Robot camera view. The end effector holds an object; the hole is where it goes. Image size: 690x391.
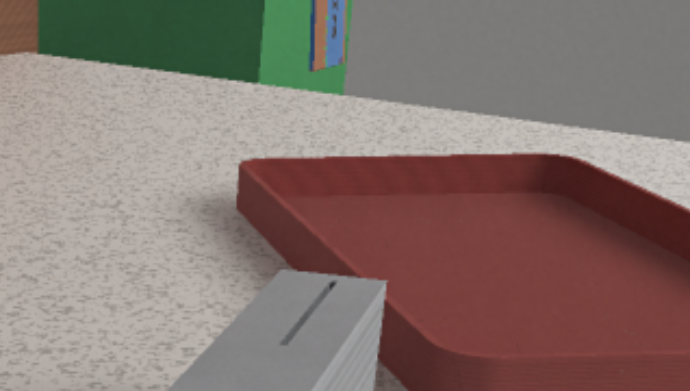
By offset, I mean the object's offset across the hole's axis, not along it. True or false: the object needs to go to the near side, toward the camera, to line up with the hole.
False
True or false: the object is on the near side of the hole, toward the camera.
True
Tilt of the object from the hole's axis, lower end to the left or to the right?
Right
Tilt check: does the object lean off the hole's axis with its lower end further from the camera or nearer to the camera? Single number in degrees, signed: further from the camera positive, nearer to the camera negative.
-6
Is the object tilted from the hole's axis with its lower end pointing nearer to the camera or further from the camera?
Nearer
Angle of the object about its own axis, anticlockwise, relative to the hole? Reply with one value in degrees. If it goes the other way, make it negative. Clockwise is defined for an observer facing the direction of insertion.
+5
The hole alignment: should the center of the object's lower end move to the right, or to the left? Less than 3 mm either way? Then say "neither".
neither
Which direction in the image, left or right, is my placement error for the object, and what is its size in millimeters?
Left, 1.3 mm
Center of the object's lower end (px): (328, 67)
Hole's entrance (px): (310, 311)
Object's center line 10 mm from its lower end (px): (329, 18)
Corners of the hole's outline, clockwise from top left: (330, 281), (337, 282), (287, 344), (279, 343)
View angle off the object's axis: 88 degrees
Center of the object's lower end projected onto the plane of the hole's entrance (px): (303, 316)
